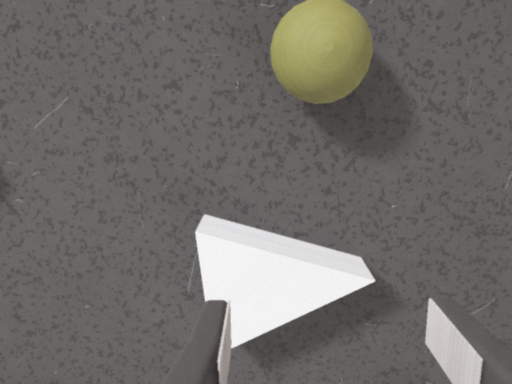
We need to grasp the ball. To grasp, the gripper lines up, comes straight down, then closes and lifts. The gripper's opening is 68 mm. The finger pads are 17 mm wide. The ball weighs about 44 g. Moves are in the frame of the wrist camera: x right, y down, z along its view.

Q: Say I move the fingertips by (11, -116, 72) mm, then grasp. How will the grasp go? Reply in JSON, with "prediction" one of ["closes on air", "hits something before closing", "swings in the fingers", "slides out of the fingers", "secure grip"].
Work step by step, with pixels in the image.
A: Open fingertips: (261, 57) and (391, 55)
Their height above the table: 25 mm
Way in: clear.
The fingers overlap it by 26 mm from their tips.
Width at the pads: 52 mm
Once gripped, the pads press on it head-on.
Weight: about 44 g
Center of mass: (320, 52), 2 mm horizontally from the middle of where it's gripped
The pads can hold that.
Answer: {"prediction": "secure grip"}
